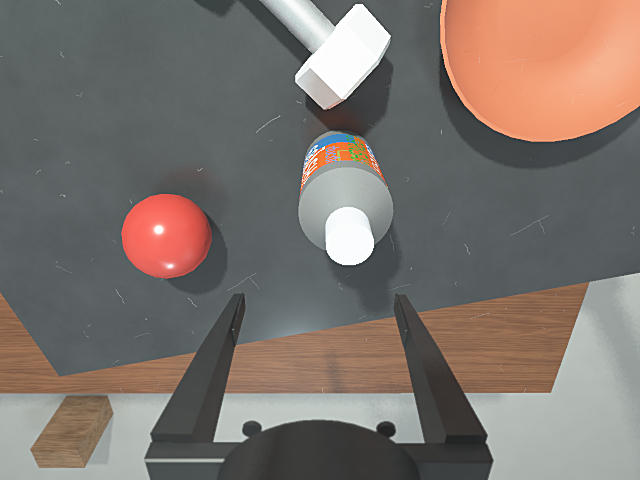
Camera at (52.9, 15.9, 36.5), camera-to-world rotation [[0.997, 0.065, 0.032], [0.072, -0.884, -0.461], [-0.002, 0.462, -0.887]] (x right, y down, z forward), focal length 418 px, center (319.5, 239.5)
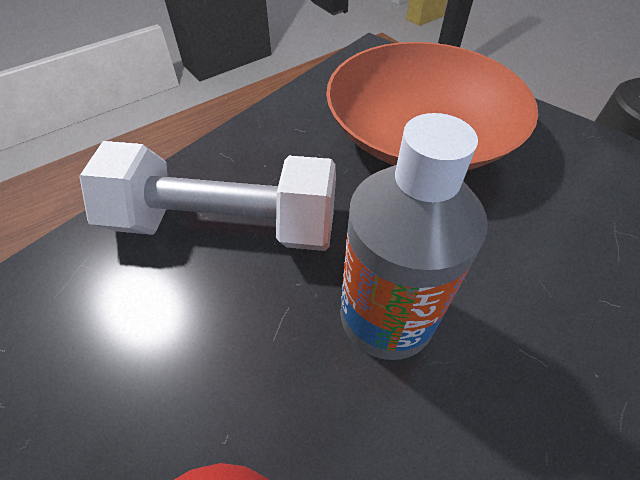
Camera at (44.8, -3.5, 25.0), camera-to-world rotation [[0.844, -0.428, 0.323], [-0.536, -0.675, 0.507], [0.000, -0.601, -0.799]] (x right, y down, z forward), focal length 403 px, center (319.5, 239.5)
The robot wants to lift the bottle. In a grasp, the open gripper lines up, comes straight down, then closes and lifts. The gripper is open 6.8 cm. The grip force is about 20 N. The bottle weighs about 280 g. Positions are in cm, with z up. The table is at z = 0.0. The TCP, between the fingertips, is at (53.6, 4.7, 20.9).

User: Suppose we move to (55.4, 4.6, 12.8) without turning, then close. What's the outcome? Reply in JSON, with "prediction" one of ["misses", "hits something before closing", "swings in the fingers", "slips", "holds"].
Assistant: {"prediction": "holds"}
